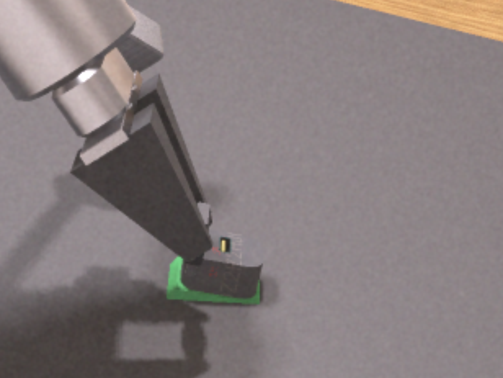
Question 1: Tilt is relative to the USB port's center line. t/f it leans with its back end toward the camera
true
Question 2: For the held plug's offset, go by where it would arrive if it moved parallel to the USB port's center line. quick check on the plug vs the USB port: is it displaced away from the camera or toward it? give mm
toward the camera, 30.2 mm
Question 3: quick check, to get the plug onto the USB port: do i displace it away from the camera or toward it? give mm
away from the camera, 30.2 mm
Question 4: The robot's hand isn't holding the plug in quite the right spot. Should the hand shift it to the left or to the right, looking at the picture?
It should shift it to the right.
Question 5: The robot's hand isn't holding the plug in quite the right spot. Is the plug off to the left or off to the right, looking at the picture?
It's off to the left.
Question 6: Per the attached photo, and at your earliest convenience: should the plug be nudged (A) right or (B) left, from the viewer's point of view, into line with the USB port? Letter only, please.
A
